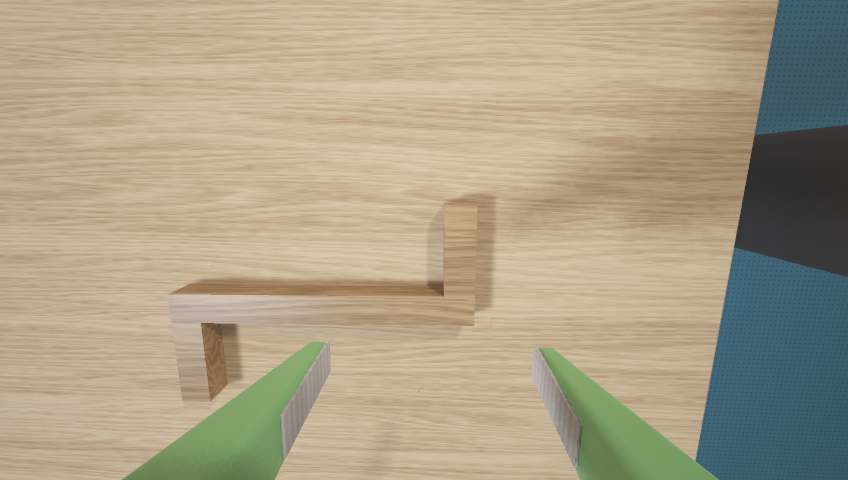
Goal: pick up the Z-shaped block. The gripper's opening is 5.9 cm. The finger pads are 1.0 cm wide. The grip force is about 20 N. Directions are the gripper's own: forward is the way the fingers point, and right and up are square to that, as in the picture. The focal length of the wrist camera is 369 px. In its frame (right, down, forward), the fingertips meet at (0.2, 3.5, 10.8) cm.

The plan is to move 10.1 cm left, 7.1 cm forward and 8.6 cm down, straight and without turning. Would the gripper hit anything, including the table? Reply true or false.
false

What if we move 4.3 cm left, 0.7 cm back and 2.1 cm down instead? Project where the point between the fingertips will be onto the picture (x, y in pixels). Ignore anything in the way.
(277, 433)

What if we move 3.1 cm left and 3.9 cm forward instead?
(354, 306)

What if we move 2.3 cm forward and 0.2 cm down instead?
(432, 330)

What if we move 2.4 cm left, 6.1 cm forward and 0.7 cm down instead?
(380, 304)
